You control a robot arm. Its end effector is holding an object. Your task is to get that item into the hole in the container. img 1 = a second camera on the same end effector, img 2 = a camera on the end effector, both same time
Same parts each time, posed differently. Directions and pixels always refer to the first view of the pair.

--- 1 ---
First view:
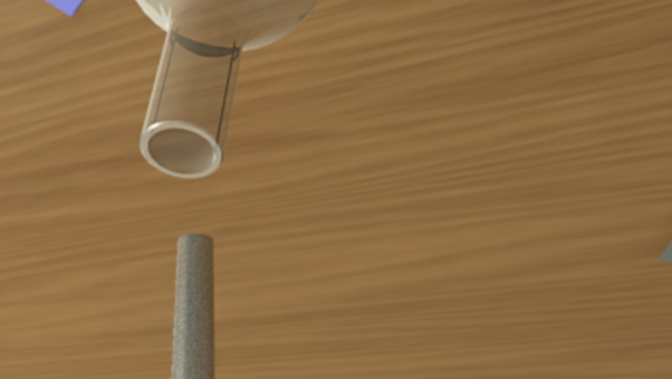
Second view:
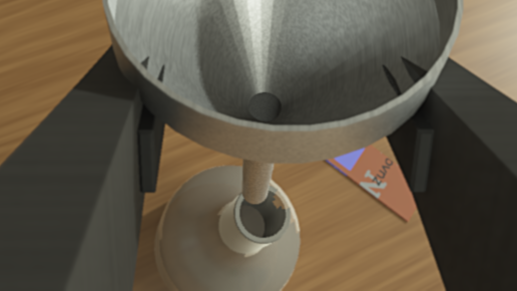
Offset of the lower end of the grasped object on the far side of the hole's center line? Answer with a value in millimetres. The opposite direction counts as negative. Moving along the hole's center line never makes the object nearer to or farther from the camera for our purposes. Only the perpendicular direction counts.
2

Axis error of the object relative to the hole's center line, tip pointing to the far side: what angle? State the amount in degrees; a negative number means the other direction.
-11

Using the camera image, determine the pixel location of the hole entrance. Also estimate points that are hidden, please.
x=181, y=152

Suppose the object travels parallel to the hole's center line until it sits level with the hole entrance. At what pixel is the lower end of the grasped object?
x=209, y=165

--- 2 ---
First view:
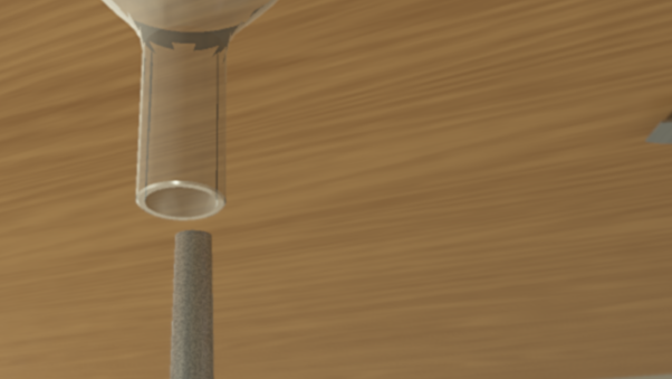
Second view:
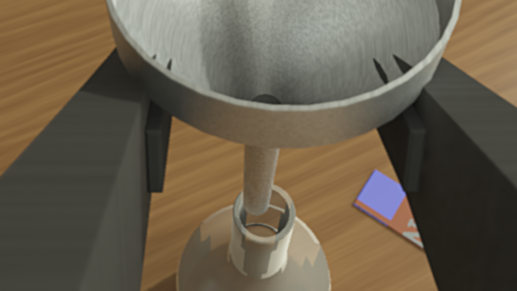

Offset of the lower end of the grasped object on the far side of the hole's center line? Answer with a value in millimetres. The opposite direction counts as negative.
0

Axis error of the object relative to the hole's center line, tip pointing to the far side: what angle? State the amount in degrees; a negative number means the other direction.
-3

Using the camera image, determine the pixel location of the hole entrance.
x=181, y=202

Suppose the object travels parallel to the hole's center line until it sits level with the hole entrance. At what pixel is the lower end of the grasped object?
x=194, y=202

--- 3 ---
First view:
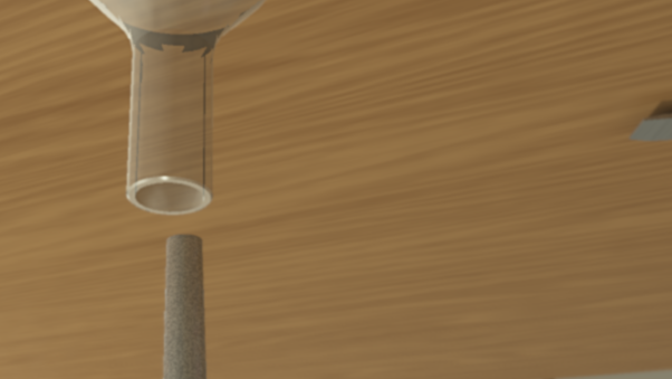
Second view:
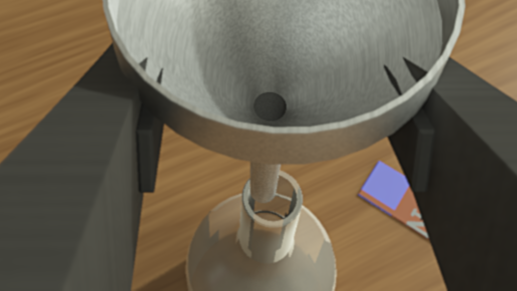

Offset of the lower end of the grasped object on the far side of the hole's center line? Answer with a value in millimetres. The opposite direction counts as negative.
-2

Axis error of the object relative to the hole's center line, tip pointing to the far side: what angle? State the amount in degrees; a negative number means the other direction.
0

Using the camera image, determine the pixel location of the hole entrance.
x=169, y=197

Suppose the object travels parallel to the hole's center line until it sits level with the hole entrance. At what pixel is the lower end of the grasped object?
x=185, y=193

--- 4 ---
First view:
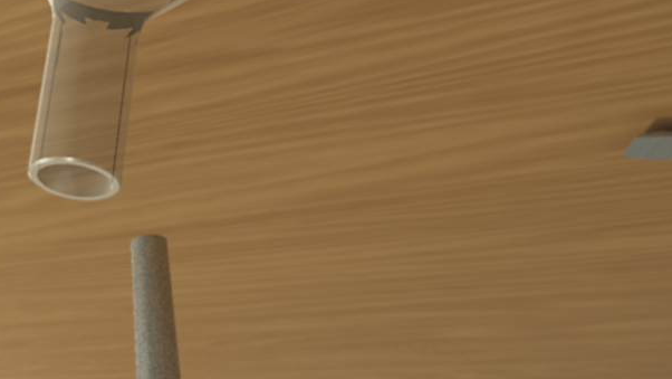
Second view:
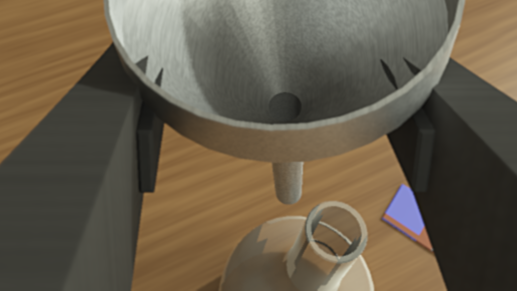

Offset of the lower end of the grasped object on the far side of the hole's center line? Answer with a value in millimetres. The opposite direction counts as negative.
4

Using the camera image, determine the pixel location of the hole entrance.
x=74, y=181

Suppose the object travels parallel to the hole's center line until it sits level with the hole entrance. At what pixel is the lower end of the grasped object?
x=153, y=202

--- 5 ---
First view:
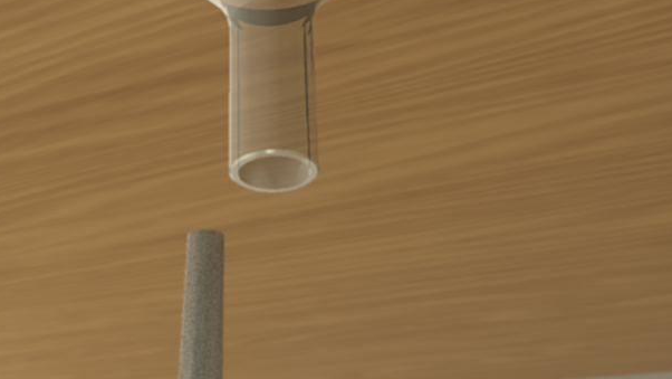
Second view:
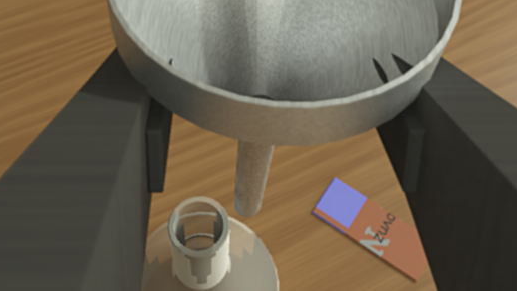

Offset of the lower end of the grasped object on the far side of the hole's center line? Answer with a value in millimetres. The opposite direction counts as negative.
1

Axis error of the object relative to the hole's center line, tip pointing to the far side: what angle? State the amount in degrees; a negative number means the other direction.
-4

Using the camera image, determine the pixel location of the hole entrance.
x=274, y=173

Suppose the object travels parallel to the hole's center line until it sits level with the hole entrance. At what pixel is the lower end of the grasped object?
x=206, y=176

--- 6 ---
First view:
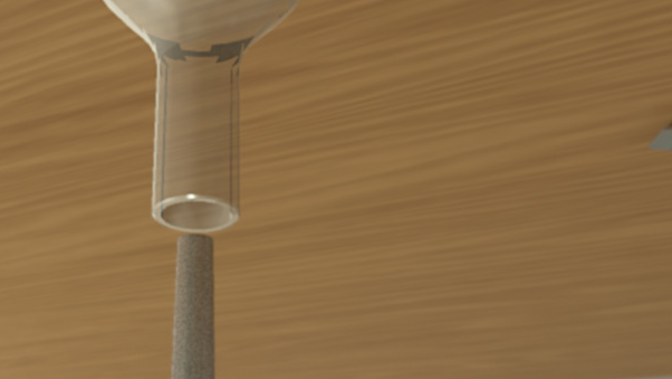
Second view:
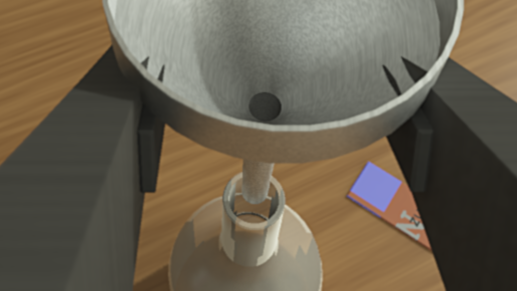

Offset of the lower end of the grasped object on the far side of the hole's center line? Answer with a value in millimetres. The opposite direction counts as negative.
0

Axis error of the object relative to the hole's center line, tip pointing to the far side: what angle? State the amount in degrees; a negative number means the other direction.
0

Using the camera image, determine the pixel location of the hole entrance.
x=196, y=216

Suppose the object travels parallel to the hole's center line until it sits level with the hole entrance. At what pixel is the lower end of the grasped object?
x=196, y=216
